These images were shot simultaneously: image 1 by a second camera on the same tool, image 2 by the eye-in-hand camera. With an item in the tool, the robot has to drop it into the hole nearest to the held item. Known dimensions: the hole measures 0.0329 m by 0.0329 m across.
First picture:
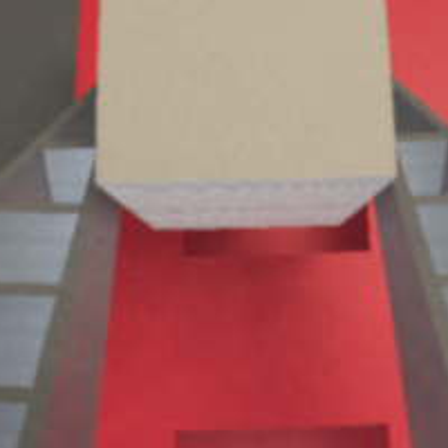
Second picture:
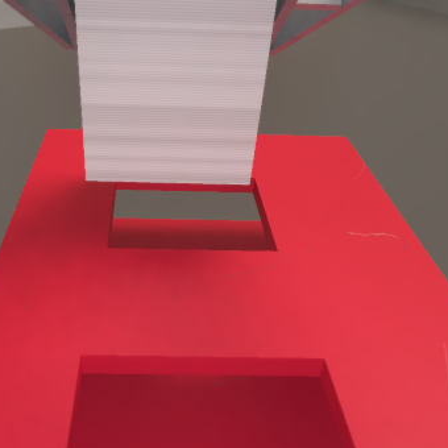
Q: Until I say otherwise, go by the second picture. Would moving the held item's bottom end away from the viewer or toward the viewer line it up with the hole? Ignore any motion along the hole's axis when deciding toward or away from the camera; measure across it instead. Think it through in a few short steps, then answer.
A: The second picture: lower end at [166, 146], hole at [188, 209]
The first picture: lower end at [245, 136], hole at [274, 163]
Let g be the gap along the axis, d the offset away from the second picture's camera, and s the offset to the right in the second picture
s ≈ -5.2 mm
In the second picture it looks 12.2 mm out along the axis: 0.89 g + 0.46 d + 0.01 s = 12.2
In the first picture it looks 3.8 mm out along the axis: 0.22 g + 0.97 d + 0.09 s = 3.8
Solving: g = 13.0 mm, d = 1.4 mm
Answer: Toward
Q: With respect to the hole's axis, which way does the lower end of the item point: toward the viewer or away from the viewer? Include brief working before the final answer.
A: Lower end at [166, 146]
20 mm back along its center line: [171, 42]
If it were straight, that would be at [170, 40]
The difference has a component of 1.7 px toward the viewer
At about 1.35 px/mm, that's 1.7 / 1.35 = 1.3 mm
Its rear end leans asin(1.3 / 20) = 4° that way, so its lower end points away from the viewer
Answer: Away
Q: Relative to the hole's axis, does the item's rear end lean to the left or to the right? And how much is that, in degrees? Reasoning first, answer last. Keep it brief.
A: Lower end at [166, 146]
20 mm back along its center line: [171, 42]
If it were straight, that would be at [170, 40]
The difference has a component of 0.6 px to the right
At about 5.54 px/mm, that's 0.6 / 5.54 = 0.1 mm
Its rear end leans asin(0.1 / 20) = 0° that way
Answer: 0°
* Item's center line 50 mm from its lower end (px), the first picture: [243, 47]
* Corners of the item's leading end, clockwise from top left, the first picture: [155, 51], [331, 47], [339, 224], [155, 228]
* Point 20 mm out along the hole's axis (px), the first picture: [277, 135]
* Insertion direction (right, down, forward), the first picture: [0.01, 0.35, 0.93]
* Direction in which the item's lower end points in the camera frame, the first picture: [0.01, 0.29, 0.96]
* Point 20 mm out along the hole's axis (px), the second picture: [194, 116]
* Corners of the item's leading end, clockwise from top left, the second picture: [98, 114], [233, 118], [249, 185], [86, 181]
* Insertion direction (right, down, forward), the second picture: [-0.03, 0.79, 0.62]
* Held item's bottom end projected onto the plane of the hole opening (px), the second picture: [164, 204]
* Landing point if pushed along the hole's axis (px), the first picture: [245, 154]
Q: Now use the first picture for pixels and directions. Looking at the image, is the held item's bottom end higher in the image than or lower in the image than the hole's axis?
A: Higher
